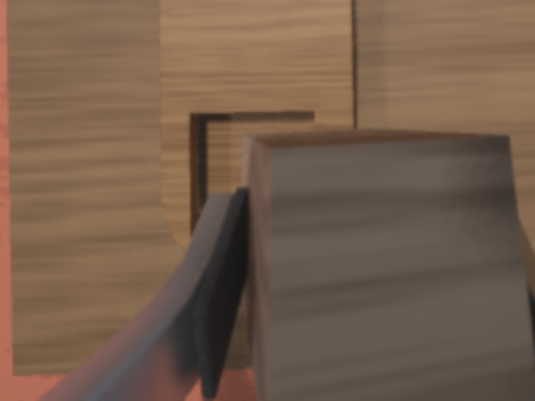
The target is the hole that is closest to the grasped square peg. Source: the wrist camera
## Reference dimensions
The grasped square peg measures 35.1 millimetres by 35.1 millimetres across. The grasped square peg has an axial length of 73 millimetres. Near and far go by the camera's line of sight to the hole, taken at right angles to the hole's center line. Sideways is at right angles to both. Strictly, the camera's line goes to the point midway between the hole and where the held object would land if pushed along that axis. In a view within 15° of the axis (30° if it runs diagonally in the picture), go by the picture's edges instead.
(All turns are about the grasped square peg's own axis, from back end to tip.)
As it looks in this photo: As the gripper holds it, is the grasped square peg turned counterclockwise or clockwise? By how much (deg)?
Counterclockwise, 2°
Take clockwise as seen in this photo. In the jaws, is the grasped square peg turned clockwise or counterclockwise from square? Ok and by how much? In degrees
Counterclockwise, 2°
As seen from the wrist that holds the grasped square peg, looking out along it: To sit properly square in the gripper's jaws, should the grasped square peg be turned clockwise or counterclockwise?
Clockwise
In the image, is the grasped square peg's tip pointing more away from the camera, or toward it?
Away
